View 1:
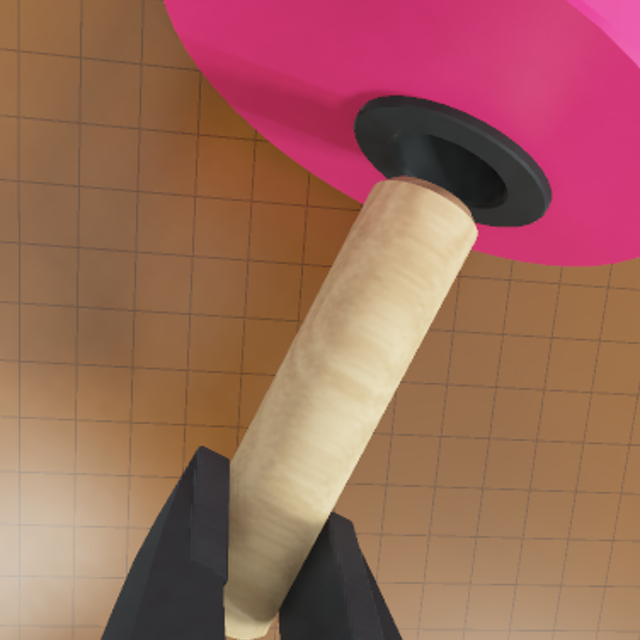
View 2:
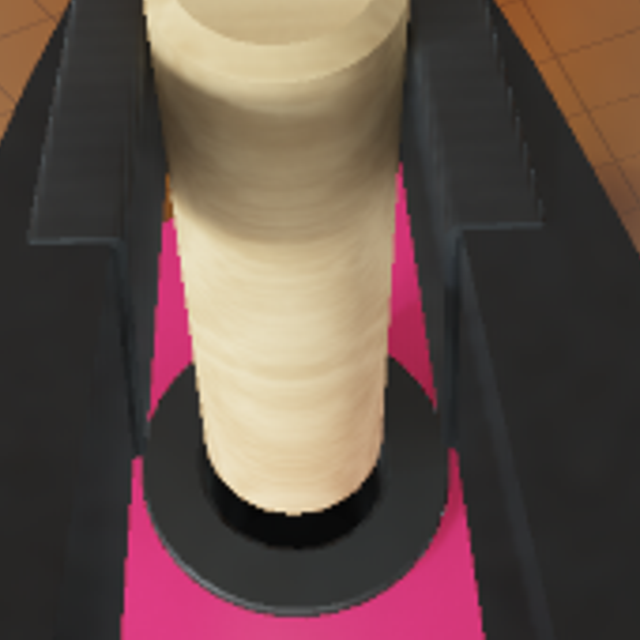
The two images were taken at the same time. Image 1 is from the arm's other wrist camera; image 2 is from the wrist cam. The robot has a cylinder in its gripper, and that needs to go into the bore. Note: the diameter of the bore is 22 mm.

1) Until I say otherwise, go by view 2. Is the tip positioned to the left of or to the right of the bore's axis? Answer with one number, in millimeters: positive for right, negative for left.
0
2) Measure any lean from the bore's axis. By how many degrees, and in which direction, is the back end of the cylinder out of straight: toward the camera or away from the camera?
3°, toward the camera
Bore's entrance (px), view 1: (445, 172)
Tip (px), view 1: (428, 203)
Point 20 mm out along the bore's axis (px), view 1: (390, 275)
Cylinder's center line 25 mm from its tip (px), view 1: (362, 329)
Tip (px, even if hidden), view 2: (293, 434)
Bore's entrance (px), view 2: (294, 458)
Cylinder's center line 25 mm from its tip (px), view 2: (289, 334)
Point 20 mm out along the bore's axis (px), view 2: (291, 376)
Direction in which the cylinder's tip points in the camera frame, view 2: [0.05, 0.63, 0.77]
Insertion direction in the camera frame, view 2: [0.05, 0.66, 0.75]
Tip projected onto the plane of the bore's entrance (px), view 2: (294, 458)
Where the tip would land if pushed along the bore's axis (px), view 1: (445, 172)
